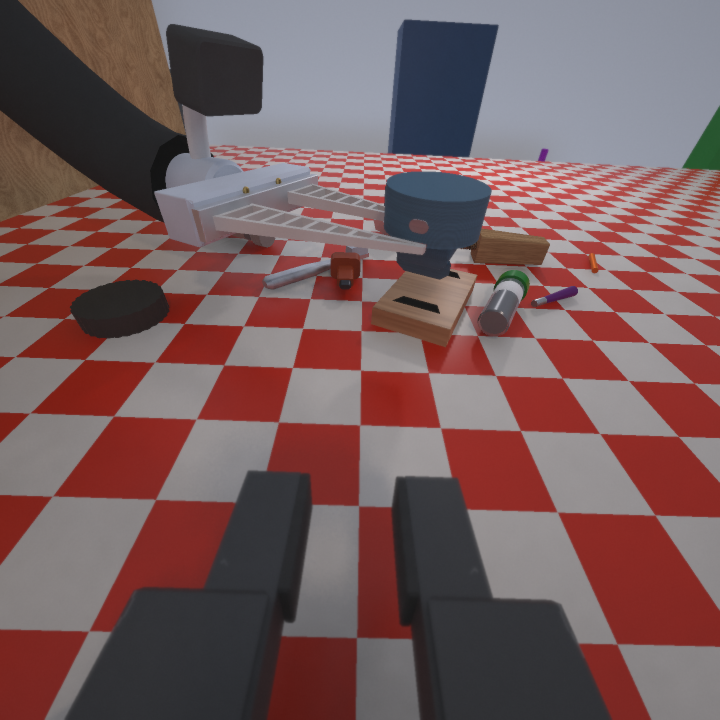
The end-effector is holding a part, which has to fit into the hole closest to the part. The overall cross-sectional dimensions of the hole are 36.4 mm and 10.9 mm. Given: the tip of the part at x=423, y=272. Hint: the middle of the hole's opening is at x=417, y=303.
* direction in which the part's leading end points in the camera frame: [-0.01, 0.70, 0.71]
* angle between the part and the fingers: 90°
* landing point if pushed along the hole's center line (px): x=417, y=303
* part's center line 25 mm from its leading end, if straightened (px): x=430, y=234
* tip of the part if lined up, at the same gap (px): x=423, y=272
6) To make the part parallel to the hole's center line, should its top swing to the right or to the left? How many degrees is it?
right, 1°
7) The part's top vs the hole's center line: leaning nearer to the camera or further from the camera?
nearer
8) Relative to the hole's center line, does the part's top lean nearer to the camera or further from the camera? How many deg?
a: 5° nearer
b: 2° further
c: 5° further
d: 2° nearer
a
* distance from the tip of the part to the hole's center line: 0.1 mm
